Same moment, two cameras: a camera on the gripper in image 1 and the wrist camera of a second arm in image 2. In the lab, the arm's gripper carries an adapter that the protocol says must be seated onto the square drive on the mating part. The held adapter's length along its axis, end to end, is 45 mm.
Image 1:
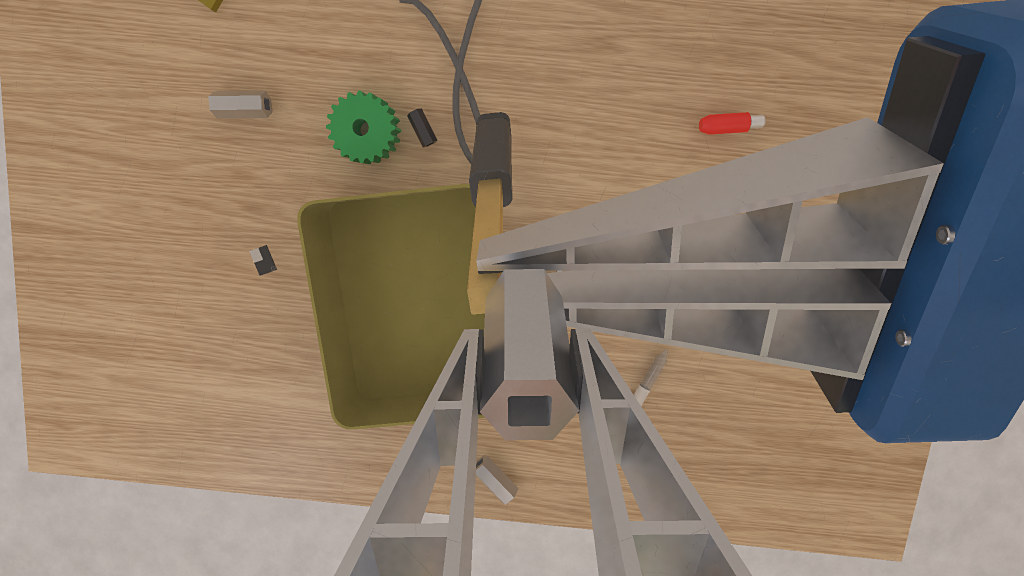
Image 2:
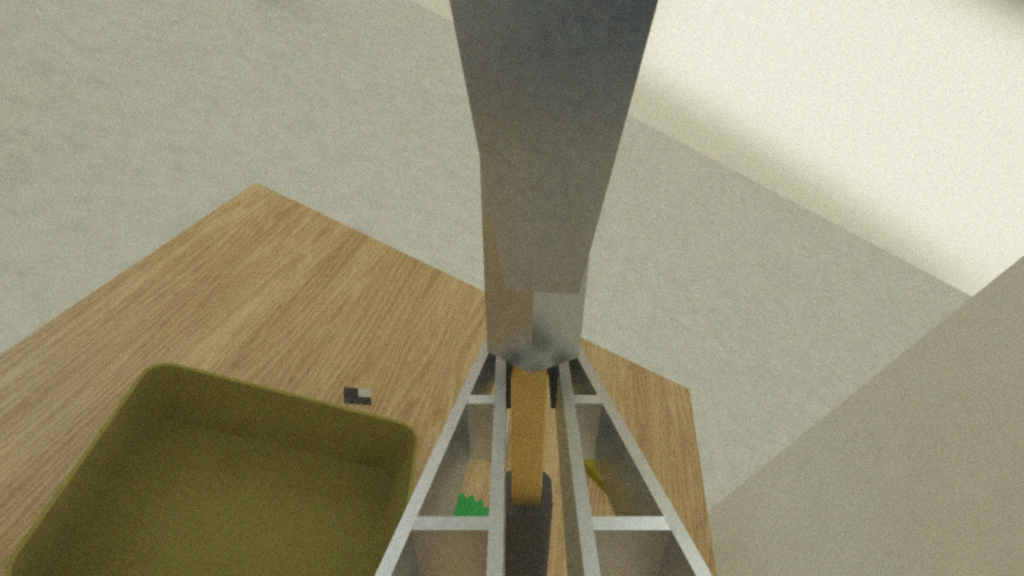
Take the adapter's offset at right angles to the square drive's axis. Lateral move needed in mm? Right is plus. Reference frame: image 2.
-1 mm
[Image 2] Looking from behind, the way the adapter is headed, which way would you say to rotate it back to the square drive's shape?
Counterclockwise.
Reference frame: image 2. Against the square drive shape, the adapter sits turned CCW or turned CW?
CW
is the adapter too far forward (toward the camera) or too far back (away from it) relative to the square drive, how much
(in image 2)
too far forward, 12 mm
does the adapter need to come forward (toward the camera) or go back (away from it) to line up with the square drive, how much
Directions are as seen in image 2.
back, 12 mm
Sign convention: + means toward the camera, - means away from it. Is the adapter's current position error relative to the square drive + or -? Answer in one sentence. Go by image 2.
The error is +.
